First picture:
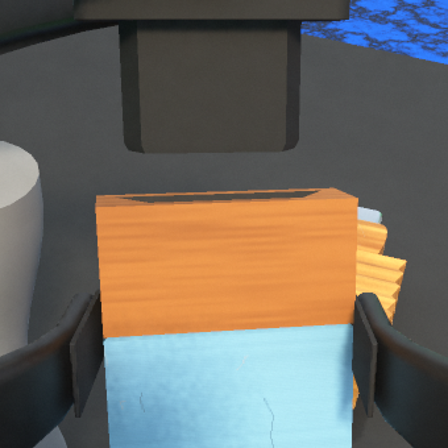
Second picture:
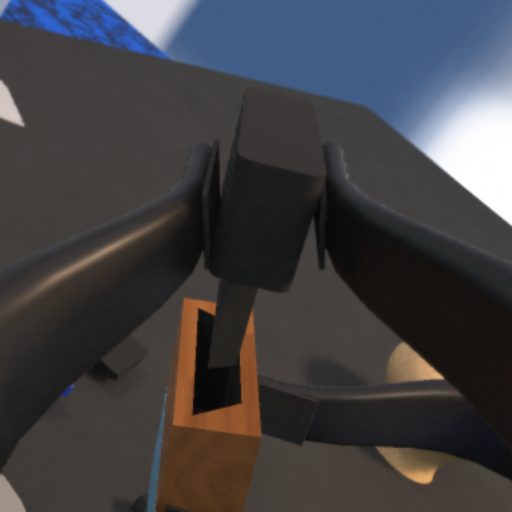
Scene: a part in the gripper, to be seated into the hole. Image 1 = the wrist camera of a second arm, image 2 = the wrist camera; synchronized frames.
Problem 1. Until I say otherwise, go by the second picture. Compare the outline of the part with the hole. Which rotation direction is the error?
Clockwise
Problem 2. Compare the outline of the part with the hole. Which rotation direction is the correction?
Counterclockwise
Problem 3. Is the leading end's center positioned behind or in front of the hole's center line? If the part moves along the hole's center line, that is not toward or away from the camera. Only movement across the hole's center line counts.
in front
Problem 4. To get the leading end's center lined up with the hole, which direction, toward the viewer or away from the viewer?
away
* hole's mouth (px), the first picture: (223, 196)
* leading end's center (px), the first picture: (213, 151)
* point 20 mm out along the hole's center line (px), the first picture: (221, 77)
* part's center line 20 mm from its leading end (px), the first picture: (211, 27)
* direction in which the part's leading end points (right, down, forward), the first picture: [0.00, 0.95, 0.31]
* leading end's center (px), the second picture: (225, 328)
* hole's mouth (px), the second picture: (217, 359)
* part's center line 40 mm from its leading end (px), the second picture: (279, 133)
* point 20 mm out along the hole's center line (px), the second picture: (236, 269)
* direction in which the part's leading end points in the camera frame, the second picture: [-0.24, 0.91, 0.35]
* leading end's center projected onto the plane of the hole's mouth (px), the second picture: (218, 363)
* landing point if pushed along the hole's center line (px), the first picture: (214, 197)
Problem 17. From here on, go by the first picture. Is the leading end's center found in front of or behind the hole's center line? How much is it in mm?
in front, 0.3 mm
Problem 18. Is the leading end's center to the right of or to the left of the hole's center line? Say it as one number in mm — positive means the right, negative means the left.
-1.6
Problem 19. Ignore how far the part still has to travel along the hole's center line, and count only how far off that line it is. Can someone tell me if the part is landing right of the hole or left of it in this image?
It's landing left of it.
